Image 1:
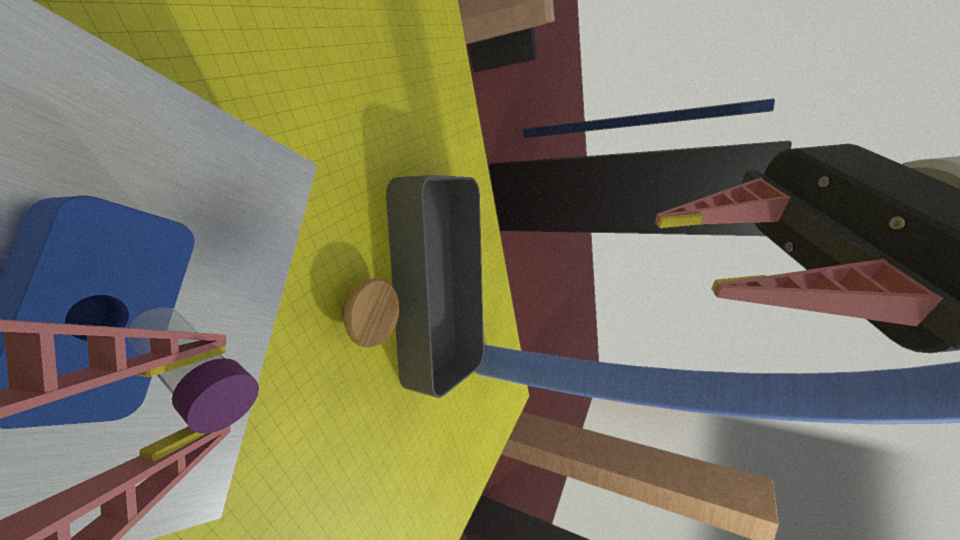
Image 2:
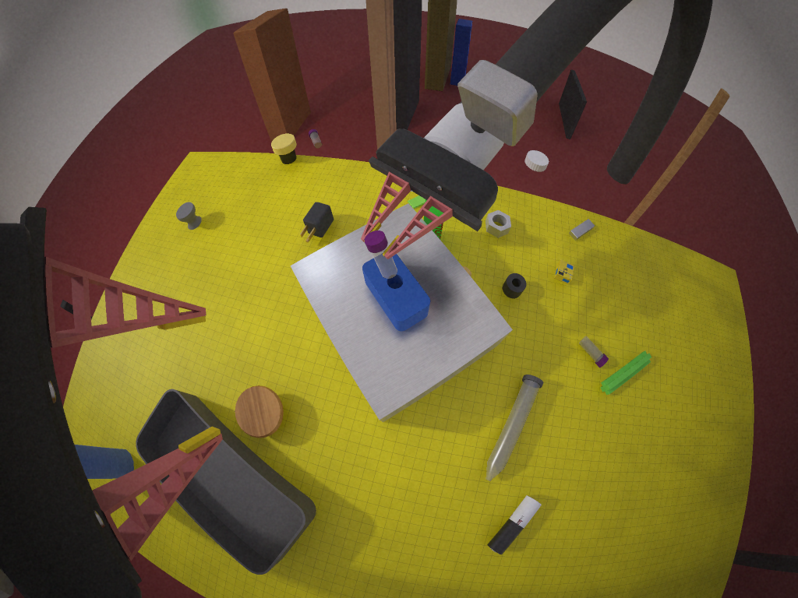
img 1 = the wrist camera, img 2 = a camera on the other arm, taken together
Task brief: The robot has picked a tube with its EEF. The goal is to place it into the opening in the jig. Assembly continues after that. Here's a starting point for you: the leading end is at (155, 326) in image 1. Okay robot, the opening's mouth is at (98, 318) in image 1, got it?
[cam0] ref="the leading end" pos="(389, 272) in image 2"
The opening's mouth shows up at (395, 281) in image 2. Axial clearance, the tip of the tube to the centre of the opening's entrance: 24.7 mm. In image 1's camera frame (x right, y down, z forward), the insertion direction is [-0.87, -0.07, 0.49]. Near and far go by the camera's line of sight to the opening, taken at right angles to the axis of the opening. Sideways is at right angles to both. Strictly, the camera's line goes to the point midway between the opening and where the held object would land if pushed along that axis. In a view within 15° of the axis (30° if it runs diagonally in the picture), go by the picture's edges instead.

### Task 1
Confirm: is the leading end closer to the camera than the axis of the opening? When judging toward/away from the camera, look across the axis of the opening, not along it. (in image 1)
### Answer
No
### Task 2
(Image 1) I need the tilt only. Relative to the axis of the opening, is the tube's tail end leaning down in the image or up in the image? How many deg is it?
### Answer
Down, 17°
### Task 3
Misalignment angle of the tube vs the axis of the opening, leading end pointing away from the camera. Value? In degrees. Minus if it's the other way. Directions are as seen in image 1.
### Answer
-10
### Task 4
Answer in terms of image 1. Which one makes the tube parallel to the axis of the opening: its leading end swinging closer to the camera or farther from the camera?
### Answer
Farther
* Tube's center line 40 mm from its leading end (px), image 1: (221, 398)
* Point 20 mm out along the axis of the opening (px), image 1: (124, 326)
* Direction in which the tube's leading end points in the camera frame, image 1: [-0.80, -0.41, 0.44]
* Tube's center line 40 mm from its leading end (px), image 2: (375, 239)
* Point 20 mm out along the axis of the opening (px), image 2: (394, 271)
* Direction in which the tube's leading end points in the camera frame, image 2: [0.27, 0.60, 0.76]
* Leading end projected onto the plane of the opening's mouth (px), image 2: (390, 285)
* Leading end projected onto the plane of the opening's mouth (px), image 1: (122, 316)
